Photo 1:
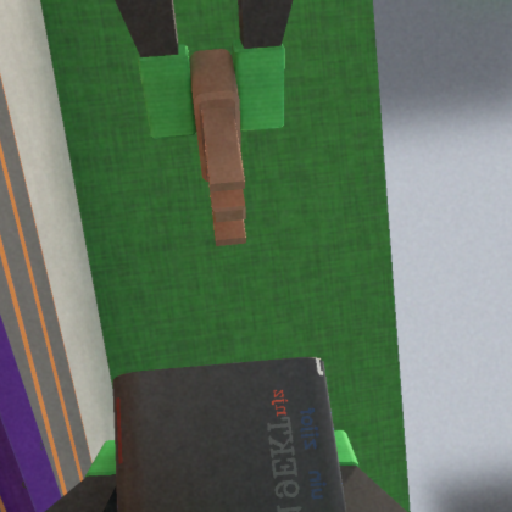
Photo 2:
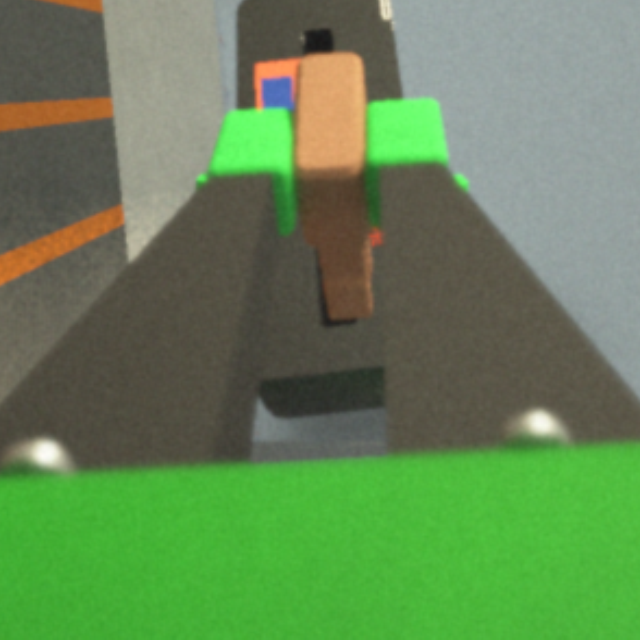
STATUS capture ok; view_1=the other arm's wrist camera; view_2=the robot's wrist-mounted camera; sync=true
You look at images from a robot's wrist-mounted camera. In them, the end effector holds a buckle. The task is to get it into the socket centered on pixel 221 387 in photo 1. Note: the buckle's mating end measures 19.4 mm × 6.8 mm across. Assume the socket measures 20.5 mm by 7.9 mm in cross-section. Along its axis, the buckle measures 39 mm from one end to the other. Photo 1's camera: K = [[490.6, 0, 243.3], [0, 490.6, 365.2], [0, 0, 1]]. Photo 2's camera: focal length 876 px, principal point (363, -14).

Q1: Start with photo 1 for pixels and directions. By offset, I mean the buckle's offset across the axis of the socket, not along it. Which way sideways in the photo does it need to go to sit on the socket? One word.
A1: left
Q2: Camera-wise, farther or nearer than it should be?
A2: Nearer
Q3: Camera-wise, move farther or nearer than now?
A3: Farther
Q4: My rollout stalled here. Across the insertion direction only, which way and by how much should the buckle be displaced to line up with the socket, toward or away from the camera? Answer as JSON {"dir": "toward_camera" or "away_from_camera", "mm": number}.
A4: {"dir": "away_from_camera", "mm": 12}
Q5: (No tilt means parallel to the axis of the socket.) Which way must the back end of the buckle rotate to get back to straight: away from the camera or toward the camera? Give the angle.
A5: Toward the camera, 12°
